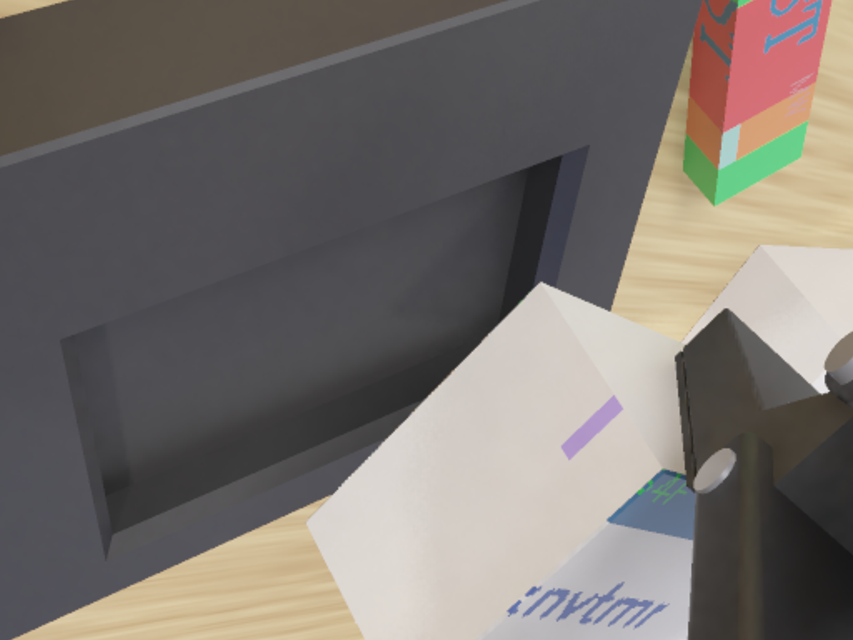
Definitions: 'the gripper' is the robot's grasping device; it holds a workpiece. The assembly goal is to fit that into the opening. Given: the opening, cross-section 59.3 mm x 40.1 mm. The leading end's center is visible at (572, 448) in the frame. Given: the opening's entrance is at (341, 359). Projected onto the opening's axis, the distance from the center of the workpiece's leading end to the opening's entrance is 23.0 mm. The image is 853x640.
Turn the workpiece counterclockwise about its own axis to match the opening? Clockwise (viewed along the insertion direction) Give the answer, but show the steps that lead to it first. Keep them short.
Across its leading end, its midline runs from (469, 546) to (683, 342)
Matched to the opening, that would run from (552, 534) to (596, 346)
So it's rolled about 41° clockwise
Final answer: Yes

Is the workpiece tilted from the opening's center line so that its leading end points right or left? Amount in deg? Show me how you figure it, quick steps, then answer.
Leading end at (572, 448)
20 mm back along its center line: (654, 580)
If it were straight, that would be at (668, 577)
The difference has a component of 13.8 px left
At about 8.75 px/mm, that's 13.8 / 8.75 = 1.6 mm
Its tail end leans asin(1.6 / 20) = 5° that way, so its leading end points right
Final answer: 5 degrees right

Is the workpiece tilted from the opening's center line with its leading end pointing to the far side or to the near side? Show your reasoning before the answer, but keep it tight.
If it were straight, the workpiece would be seen about 67° from end-on
It's seen about 62° from end-on
Its tail end leans 67 - 62 = 5° to the near side, so its leading end points to the far side
Final answer: Far side

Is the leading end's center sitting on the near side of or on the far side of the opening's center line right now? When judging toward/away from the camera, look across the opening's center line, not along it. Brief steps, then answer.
Leading end at (572, 448), opening at (341, 359)
Gap along the axis ≈ 23.0 mm
Pushed straight in, it lands at (470, 311)
Its miss has a component of 36.3 px to the far side
Scale that way ≈ 4.18 px/mm
Offset = 36.3 / 4.18 = 8.7 mm
Final answer: Far side

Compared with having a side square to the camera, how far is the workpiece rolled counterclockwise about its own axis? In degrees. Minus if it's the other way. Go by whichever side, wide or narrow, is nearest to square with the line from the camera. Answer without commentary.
23

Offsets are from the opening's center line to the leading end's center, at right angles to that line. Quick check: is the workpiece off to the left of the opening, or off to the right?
It's off to the right.

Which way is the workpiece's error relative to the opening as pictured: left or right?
Right

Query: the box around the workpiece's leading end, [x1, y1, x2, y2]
[304, 279, 793, 567]

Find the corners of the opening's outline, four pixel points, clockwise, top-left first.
(81, 345), (573, 162), (525, 368), (120, 547)

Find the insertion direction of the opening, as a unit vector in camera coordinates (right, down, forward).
[-0.56, -0.75, 0.34]

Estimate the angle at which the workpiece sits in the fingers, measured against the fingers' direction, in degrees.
41

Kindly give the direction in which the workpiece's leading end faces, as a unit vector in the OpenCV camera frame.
[-0.48, -0.77, 0.42]

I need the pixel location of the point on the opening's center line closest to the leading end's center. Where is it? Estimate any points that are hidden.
(443, 505)

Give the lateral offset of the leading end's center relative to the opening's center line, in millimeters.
18.2
